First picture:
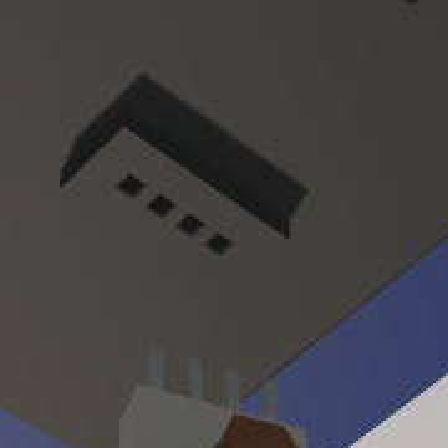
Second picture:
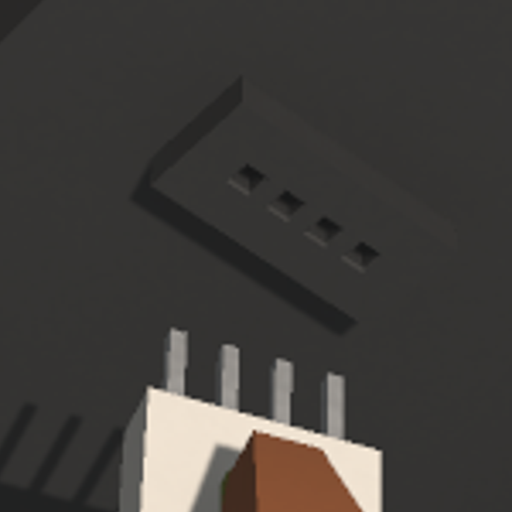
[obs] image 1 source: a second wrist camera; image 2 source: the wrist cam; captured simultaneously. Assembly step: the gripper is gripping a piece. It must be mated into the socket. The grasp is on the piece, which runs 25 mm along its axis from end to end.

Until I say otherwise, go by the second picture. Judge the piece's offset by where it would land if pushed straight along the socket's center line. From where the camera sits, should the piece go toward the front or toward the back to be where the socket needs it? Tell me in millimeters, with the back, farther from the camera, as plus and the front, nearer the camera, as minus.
+3.2 mm
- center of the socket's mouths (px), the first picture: (176, 215)

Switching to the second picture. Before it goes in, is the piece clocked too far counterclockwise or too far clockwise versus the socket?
counterclockwise

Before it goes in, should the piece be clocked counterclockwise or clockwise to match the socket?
clockwise
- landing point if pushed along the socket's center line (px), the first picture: (214, 241)
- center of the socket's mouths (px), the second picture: (306, 219)
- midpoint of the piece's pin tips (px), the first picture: (212, 369)

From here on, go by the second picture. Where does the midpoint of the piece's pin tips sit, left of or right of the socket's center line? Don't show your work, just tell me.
left

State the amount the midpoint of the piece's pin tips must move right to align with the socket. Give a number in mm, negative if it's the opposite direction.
3.5
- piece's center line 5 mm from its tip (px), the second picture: (253, 417)
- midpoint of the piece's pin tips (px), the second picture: (254, 358)
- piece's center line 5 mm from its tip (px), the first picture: (213, 408)
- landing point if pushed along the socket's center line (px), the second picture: (254, 183)
